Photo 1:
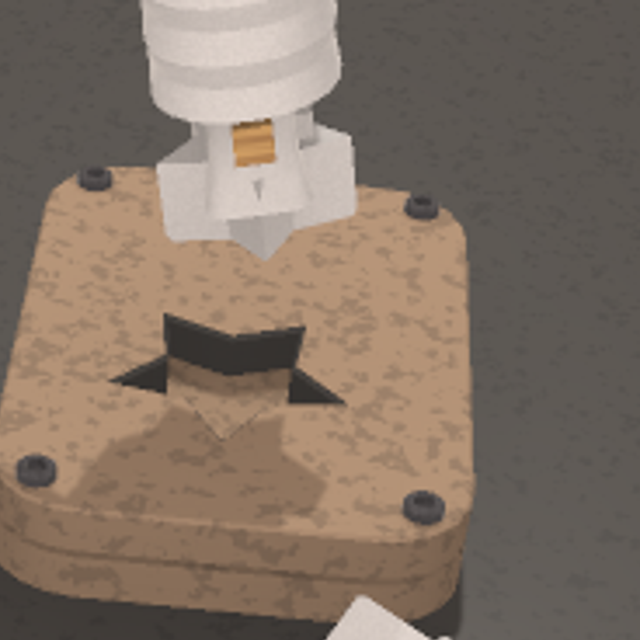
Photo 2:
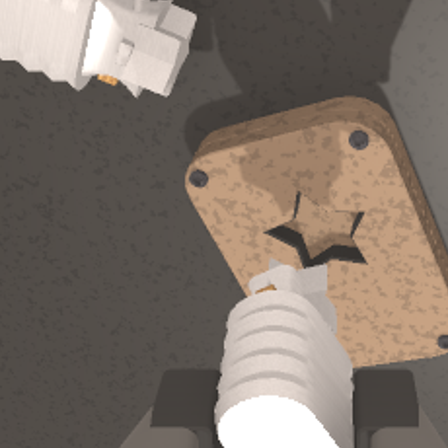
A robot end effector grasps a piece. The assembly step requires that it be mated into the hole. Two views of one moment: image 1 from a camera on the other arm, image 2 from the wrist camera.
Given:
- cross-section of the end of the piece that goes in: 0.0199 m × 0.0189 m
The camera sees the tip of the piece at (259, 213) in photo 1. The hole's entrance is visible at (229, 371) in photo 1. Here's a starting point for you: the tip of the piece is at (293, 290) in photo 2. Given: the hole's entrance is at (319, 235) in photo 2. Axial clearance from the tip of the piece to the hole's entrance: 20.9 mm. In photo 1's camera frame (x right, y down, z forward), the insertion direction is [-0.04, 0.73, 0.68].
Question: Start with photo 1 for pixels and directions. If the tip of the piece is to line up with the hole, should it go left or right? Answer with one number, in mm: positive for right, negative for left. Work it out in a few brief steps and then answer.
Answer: Leading end at (259, 213), hole at (229, 371)
Gap along the axis ≈ 20.9 mm
Pushed straight in, it lands at (241, 384)
Its miss has a component of 13.5 px right
Scale that way ≈ 8.99 px/mm
Offset = 13.5 / 8.99 = 1.5 mm
So: -1.5
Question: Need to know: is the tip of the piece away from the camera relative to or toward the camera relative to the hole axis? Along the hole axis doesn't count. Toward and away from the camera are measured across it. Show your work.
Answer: Photo 1: leading end at (259, 213), hole at (229, 371)
Photo 2: leading end at (293, 290), hole at (319, 235)
Let g be the gap along the axis, d the offset away from photo 1's camera, and s the offset to the right in photo 1
s ≈ 1.5 mm
In photo 1 it looks 16.5 mm out along the axis: 0.85 g + 0.53 d = 16.5
In photo 2 it looks -2.6 mm across the axis (right is positive): 0.55 d - 0.84 s = -2.6
Solving: g = 20.9 mm, d = -2.4 mm
So: Toward
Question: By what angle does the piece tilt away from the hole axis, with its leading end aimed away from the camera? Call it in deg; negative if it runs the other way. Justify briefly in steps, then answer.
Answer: If it were straight, the piece would be seen about 62° from end-on
It's seen about 61° from end-on
Its tail end leans 62 - 61 = 1° toward the camera, so its leading end points away from the camera
So: 1
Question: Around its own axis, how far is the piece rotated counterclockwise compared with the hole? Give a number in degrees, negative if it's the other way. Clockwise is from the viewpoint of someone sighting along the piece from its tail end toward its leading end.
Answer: 6
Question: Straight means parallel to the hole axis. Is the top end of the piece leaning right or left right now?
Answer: Left
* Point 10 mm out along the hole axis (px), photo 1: (237, 292)
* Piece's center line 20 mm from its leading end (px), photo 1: (240, 34)
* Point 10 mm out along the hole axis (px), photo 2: (312, 263)
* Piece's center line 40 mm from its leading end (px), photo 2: (287, 434)
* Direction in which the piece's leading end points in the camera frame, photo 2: [0.00, -0.50, 0.87]
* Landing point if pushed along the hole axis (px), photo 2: (310, 229)
